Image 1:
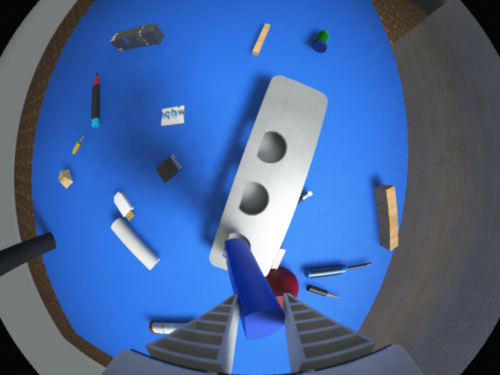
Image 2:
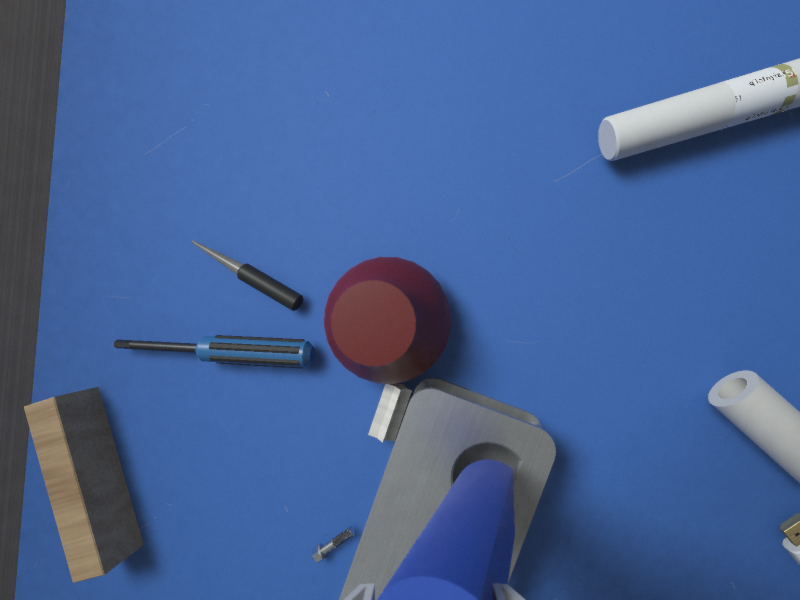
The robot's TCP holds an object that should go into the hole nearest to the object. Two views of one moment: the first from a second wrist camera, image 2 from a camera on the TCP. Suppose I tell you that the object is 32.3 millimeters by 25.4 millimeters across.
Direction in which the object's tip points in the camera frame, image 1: [-0.24, -0.17, 0.95]
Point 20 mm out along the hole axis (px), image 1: [233, 255]

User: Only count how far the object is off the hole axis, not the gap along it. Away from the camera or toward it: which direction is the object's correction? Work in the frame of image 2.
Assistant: Toward the camera.

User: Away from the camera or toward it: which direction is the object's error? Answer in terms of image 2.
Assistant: Away from the camera.
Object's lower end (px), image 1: [234, 252]
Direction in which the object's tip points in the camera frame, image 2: [0.33, 0.10, 0.94]
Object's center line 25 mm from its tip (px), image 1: [238, 265]
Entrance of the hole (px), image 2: [489, 480]

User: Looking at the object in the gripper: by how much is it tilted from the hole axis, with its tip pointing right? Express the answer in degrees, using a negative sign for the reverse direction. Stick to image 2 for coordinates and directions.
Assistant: 11

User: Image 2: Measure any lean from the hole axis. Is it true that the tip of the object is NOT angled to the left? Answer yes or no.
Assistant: yes
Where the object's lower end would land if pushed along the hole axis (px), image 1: [235, 246]
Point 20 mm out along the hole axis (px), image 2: [493, 502]
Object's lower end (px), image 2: [491, 499]
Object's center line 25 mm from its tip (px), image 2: [483, 523]
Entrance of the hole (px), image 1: [234, 247]
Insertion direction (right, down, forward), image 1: [-0.02, -0.07, 1.00]

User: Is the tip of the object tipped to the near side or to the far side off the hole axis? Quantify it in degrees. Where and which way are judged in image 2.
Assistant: Far side, 9°

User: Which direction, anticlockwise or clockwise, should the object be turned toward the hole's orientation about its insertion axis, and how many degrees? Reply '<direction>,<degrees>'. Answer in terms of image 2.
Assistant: clockwise,21
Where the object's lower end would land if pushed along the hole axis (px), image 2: [488, 483]
